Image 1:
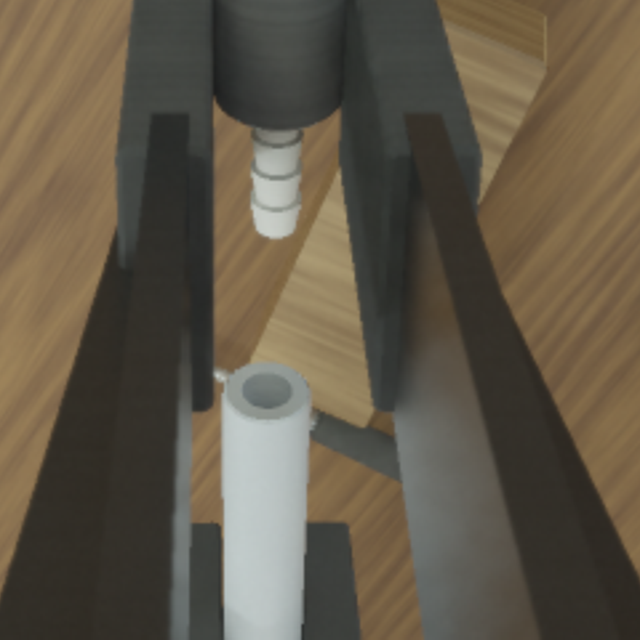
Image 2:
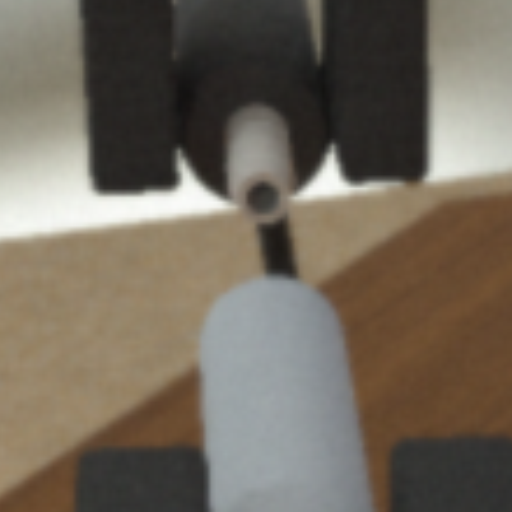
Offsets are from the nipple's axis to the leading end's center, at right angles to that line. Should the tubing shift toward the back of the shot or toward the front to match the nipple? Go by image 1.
Toward the front

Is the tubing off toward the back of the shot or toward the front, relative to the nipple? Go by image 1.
Toward the back
